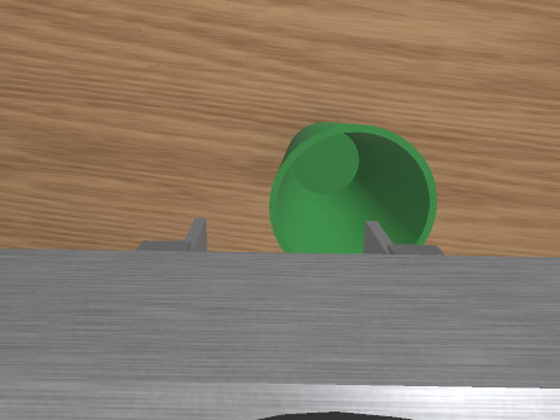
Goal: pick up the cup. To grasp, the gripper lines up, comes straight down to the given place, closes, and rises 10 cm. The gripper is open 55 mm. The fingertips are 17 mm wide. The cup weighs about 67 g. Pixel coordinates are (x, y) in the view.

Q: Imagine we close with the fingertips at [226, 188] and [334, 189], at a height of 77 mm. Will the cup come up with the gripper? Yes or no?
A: Yes
